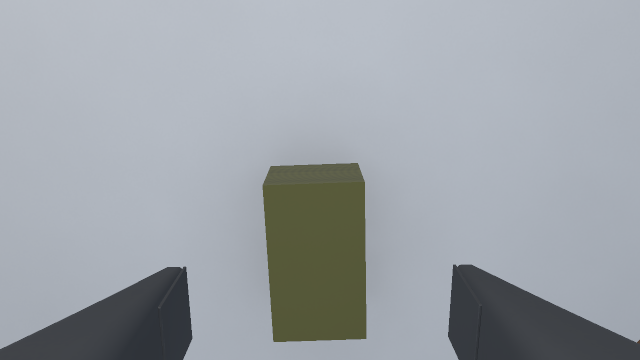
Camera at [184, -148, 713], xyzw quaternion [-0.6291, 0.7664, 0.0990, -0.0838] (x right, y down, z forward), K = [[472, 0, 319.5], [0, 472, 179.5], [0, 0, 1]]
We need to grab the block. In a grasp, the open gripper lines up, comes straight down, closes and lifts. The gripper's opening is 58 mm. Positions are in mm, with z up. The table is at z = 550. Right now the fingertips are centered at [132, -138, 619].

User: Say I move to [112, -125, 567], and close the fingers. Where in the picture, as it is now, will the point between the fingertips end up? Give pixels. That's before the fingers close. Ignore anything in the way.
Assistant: [293, 282]

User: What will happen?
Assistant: It's held firmly, and lifts cleanly.

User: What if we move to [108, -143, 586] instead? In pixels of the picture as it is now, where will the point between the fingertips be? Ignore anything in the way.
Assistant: [352, 313]

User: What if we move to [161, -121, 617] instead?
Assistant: [214, 190]

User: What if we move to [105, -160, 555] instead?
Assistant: [392, 267]

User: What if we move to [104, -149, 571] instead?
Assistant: [369, 297]

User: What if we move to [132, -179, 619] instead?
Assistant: [503, 269]

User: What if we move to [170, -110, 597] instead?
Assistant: [178, 142]
